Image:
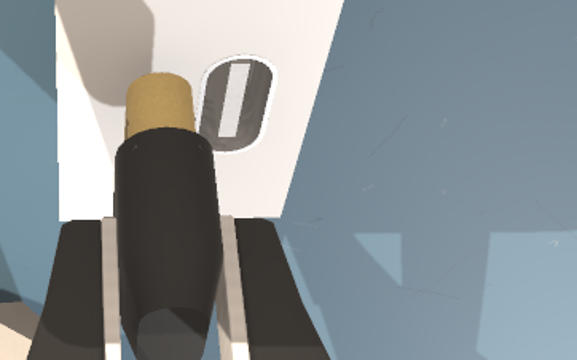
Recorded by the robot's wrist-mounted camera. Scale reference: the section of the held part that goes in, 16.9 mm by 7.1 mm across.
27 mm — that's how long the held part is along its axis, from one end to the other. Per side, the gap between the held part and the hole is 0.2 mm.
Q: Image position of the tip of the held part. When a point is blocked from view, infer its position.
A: [156, 119]

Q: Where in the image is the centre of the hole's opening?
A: [234, 107]

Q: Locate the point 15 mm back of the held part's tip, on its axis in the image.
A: [164, 233]

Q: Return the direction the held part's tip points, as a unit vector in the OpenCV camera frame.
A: [-0.03, -0.80, 0.59]

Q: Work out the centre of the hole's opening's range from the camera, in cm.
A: 12.1 cm

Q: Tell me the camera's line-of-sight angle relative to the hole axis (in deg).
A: 52

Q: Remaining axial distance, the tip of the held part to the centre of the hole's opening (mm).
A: 3 mm

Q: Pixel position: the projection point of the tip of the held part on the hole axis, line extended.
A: [237, 130]

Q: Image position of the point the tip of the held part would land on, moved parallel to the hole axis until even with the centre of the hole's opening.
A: [154, 96]

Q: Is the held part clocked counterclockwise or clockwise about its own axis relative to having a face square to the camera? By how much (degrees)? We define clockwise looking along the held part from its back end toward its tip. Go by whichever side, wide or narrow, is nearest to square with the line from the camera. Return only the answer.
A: 6° clockwise

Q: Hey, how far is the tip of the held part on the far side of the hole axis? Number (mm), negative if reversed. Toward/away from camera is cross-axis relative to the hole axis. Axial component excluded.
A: -4

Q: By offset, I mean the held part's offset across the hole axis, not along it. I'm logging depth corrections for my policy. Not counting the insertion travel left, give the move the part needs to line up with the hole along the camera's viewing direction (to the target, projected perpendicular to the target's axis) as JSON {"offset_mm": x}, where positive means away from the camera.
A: {"offset_mm": 4}

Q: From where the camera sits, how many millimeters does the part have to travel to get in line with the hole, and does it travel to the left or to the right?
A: 9 mm, to the right

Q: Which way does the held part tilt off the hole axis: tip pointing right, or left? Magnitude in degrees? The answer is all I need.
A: 1° right

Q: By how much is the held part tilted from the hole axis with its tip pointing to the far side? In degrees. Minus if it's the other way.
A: 0
